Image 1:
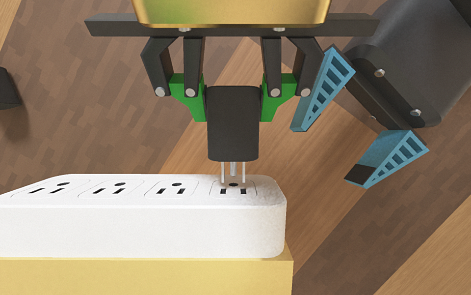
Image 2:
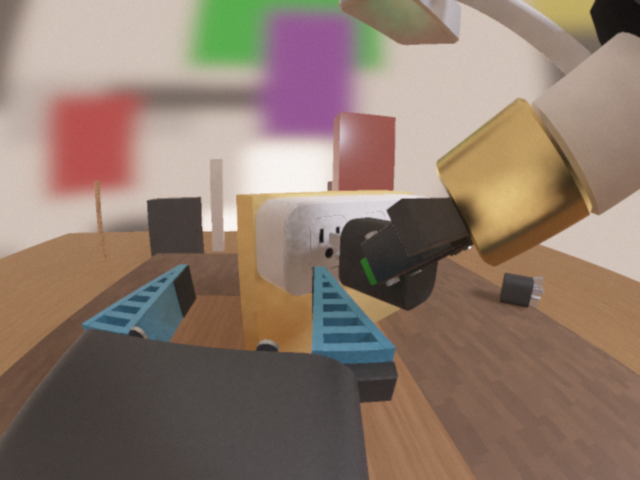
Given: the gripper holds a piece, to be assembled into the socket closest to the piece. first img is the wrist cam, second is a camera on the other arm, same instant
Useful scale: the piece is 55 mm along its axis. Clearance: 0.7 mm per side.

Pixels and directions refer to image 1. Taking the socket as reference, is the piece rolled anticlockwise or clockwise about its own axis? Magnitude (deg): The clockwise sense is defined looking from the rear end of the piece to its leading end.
0°
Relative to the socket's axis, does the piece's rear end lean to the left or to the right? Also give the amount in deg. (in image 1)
0°
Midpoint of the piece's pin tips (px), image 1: x=233, y=178
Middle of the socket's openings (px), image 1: x=233, y=187
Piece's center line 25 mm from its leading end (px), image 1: x=233, y=140
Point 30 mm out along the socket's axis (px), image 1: x=233, y=142
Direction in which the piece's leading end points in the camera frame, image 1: [0.00, 0.98, 0.17]
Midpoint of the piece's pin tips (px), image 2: x=337, y=245
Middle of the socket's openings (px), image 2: x=329, y=243
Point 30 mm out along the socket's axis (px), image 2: x=369, y=254
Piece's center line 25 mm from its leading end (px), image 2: x=372, y=255
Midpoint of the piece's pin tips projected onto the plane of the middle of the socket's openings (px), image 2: x=329, y=243
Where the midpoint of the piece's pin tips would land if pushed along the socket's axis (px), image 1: x=233, y=188
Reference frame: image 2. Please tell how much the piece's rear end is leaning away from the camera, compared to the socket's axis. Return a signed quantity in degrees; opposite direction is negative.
0
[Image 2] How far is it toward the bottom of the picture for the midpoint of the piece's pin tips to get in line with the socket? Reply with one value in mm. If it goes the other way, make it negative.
0.1
